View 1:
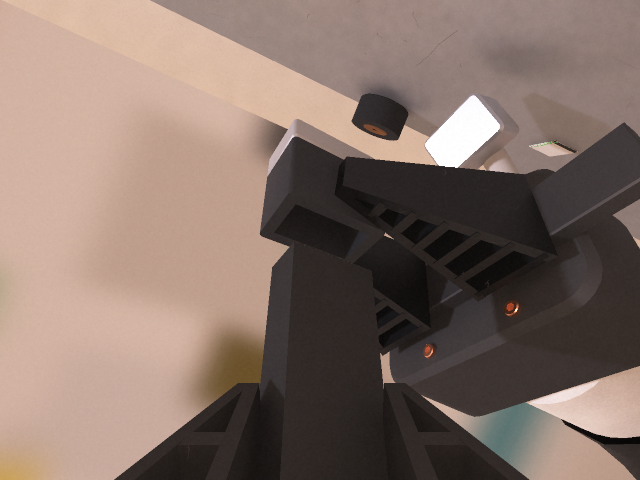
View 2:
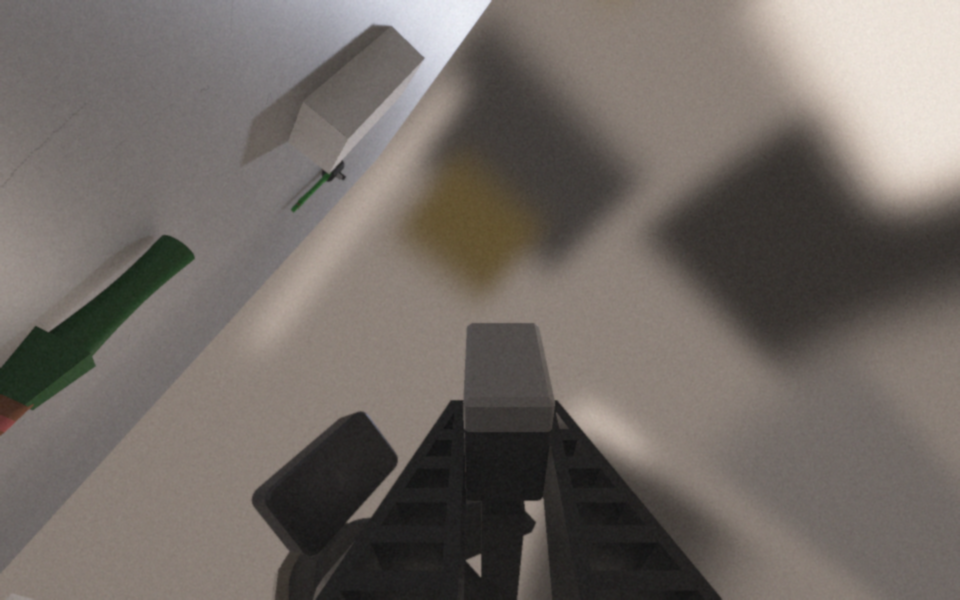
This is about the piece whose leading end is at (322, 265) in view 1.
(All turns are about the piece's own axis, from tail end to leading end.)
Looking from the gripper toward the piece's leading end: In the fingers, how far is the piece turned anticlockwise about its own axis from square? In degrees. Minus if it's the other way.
-31
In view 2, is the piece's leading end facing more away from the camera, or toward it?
toward
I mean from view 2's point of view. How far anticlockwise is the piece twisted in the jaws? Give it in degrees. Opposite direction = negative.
31
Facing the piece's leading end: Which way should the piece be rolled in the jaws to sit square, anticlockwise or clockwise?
clockwise
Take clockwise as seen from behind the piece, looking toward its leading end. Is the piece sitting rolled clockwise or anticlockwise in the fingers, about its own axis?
clockwise
